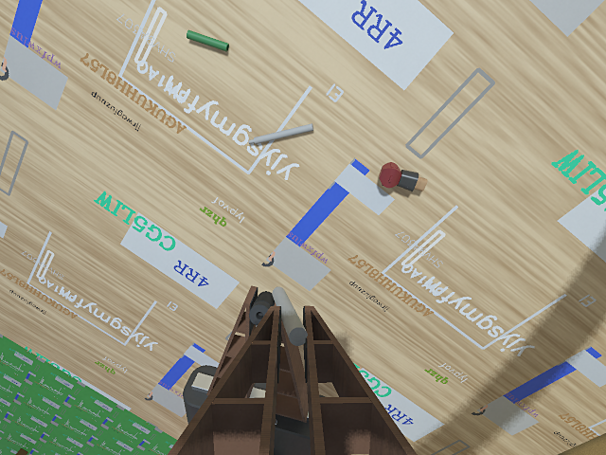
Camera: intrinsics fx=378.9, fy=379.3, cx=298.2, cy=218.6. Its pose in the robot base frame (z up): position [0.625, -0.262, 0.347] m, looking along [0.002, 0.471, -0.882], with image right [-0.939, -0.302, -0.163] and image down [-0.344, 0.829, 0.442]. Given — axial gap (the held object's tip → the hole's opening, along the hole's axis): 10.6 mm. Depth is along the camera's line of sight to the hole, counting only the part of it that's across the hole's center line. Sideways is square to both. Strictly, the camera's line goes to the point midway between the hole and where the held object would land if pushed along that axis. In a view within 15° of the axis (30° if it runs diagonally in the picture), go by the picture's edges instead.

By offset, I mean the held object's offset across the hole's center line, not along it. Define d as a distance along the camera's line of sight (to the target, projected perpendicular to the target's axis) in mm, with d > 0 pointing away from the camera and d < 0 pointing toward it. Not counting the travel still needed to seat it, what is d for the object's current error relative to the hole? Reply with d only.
-20.5

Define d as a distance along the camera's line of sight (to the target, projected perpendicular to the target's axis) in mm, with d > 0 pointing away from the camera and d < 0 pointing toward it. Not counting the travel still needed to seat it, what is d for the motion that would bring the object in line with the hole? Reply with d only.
20.5

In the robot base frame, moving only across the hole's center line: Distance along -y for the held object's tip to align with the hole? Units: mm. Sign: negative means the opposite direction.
-18.6

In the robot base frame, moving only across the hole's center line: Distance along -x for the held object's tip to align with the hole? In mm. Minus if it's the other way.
-4.5

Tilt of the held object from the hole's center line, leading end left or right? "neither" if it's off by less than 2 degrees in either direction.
Left

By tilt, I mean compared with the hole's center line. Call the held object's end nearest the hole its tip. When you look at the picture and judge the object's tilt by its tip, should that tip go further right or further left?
The tip should go further right.

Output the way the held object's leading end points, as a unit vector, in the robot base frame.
[0.18, 0.46, -0.87]

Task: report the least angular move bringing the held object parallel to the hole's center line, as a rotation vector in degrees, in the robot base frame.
[-4, 10, 4]

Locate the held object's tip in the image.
(277, 290)

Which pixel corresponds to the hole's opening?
(259, 315)

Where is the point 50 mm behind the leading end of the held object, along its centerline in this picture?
(290, 319)

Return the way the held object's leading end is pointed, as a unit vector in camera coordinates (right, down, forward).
[-0.17, -0.06, 0.98]

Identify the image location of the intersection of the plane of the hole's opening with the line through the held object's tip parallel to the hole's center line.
(278, 285)

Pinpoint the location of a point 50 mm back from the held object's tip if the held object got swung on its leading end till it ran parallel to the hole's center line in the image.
(266, 319)
